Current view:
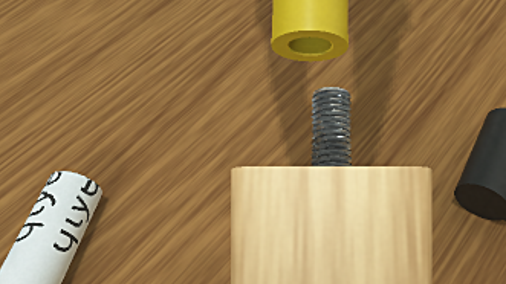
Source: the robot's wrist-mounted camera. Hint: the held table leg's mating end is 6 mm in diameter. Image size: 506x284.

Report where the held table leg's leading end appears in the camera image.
[331, 94]
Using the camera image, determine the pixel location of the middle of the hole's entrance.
[309, 46]
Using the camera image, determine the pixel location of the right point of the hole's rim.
[331, 46]
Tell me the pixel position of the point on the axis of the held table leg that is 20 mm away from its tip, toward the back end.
[331, 230]
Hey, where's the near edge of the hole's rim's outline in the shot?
[309, 37]
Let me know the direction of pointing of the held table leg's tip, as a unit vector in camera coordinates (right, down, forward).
[0.00, -0.89, 0.45]
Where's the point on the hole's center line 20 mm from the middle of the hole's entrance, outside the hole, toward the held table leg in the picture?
[309, 171]
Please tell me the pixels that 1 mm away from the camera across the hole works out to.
2.5
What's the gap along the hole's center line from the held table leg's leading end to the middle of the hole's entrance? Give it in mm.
9.0 mm
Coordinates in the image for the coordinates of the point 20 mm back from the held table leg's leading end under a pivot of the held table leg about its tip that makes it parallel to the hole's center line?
[332, 232]
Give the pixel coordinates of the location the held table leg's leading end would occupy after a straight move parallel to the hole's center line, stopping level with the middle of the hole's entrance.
[331, 39]
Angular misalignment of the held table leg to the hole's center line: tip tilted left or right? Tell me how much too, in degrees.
right, 1°
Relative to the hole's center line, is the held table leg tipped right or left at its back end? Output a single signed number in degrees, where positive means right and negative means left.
-1
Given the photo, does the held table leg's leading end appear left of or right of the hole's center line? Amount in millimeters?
right, 3.3 mm
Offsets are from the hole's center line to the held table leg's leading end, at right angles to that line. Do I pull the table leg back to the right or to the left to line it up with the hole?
left
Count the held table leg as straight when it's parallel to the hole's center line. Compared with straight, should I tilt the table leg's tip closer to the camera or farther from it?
Closer to the camera.
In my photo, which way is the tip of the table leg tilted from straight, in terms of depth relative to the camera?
Away from the camera
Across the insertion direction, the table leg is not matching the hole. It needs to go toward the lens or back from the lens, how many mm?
Back from the lens, 2.7 mm.
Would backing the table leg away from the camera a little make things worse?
No
